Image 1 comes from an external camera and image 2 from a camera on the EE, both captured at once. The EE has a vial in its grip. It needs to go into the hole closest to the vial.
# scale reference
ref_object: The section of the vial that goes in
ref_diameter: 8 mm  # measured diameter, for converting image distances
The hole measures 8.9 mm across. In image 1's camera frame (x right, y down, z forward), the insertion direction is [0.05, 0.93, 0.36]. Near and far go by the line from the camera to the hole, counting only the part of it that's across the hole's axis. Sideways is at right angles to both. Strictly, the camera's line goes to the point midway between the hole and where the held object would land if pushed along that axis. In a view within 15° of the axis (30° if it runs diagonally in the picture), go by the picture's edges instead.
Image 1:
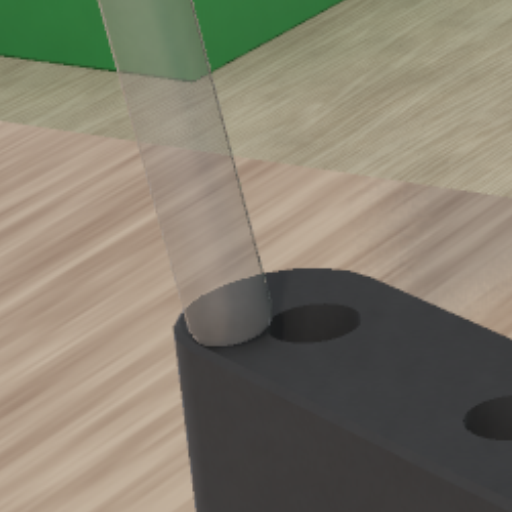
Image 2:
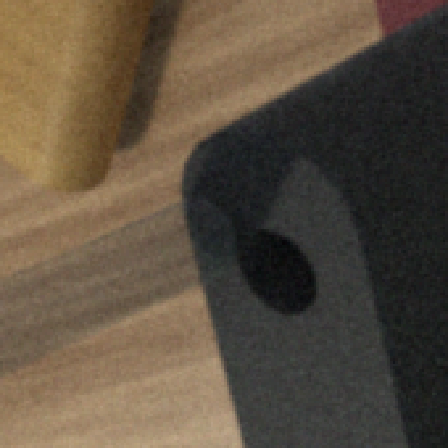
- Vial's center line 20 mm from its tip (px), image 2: (50, 305)
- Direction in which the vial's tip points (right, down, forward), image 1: [0.18, 0.90, 0.40]

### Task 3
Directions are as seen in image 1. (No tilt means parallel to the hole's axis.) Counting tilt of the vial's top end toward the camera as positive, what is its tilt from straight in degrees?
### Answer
2°

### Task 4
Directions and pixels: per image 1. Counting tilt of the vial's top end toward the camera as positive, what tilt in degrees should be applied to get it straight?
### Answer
-2°
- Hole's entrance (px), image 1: (313, 323)
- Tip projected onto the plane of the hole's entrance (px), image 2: (214, 230)
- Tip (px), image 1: (233, 327)
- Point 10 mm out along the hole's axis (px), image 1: (303, 223)
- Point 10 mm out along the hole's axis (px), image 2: (209, 315)
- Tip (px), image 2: (210, 233)

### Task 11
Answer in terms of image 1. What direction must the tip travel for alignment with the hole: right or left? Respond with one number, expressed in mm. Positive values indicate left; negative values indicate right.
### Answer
-7.4

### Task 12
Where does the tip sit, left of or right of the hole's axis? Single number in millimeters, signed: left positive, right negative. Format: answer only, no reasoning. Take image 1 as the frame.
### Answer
7.4
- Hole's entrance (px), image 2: (277, 272)
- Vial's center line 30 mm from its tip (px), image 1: (153, 32)
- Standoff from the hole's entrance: 0.6 mm
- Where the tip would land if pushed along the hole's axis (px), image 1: (233, 333)

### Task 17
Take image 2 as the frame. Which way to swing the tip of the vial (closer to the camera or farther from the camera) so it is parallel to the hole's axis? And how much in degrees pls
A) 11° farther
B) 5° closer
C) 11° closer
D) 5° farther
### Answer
D

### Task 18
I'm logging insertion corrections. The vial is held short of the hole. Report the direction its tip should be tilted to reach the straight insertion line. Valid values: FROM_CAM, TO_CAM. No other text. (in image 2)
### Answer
FROM_CAM
